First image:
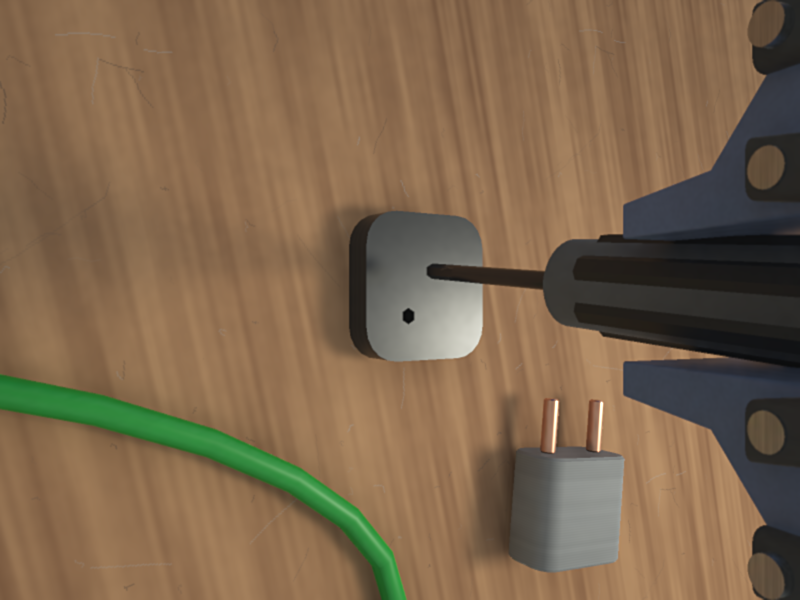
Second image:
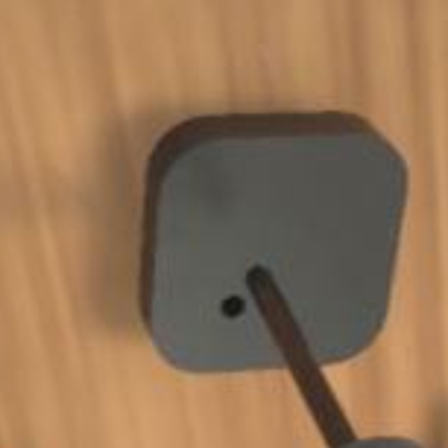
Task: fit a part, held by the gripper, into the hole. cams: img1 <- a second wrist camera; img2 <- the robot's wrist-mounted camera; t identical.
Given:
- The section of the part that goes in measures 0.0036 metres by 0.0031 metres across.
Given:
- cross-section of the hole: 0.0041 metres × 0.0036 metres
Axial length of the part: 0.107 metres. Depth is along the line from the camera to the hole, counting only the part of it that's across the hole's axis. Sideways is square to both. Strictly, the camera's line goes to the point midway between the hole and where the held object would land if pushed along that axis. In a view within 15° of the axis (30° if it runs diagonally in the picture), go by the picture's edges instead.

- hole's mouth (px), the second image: (233, 306)

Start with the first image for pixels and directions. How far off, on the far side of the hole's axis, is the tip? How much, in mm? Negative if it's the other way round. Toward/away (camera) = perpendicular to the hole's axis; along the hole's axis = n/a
-0.5
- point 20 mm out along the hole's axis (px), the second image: (273, 380)
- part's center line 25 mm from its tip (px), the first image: (503, 277)
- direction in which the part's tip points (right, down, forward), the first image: [-0.54, -0.08, 0.84]
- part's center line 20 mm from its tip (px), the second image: (301, 363)

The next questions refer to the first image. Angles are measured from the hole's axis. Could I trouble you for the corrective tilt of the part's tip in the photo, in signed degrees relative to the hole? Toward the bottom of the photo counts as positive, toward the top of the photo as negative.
+5°
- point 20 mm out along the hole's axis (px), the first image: (458, 317)
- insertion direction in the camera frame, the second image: [-0.18, -0.50, 0.84]
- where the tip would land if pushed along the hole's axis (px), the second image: (235, 239)
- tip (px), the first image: (431, 271)
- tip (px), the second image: (256, 275)

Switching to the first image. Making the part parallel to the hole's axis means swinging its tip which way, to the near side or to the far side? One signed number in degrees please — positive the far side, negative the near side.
0
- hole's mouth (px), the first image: (408, 316)
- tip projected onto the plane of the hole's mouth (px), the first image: (406, 272)
